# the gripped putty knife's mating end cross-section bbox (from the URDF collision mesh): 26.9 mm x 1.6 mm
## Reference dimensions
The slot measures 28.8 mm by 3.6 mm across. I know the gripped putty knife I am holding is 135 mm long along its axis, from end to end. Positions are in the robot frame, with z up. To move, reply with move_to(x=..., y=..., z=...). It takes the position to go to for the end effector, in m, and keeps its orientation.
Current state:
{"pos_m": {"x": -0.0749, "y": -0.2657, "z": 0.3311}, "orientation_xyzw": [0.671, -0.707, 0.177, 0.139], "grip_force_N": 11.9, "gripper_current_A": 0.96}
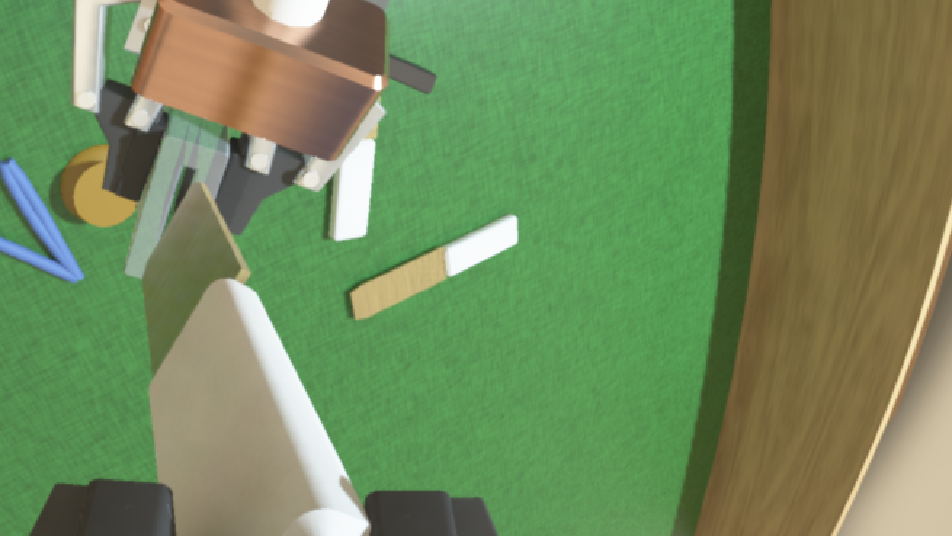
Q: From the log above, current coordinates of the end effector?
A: {"x": -0.0749, "y": -0.2657, "z": 0.3311}
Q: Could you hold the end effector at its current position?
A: move_to(x=-0.0749, y=-0.2657, z=0.3311)
